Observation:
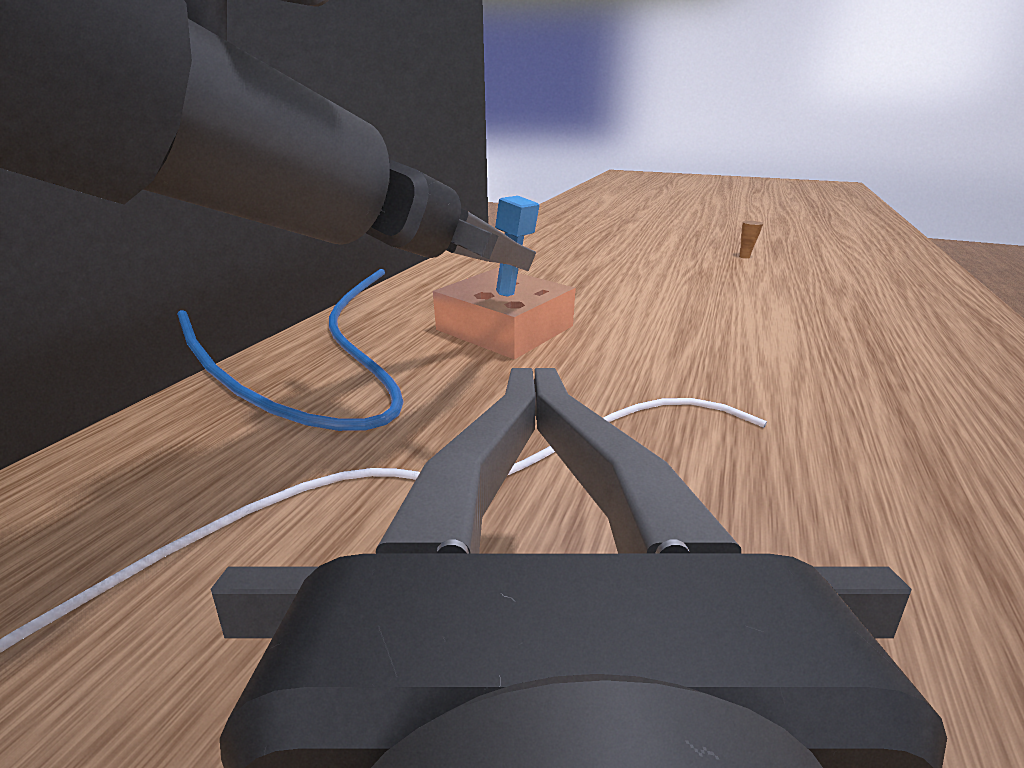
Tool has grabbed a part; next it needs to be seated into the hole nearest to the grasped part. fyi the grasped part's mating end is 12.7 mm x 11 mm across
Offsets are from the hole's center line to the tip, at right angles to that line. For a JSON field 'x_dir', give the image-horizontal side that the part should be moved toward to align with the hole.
right
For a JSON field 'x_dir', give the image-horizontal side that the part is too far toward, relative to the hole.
left
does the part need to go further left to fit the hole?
no
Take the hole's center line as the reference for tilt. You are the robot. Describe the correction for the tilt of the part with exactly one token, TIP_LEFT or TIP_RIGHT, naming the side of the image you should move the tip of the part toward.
TIP_RIGHT
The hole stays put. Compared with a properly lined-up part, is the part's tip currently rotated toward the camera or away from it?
The tip is rotated 4° away from the camera.
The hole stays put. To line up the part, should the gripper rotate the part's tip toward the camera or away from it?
Rotate the tip 4° toward the camera.
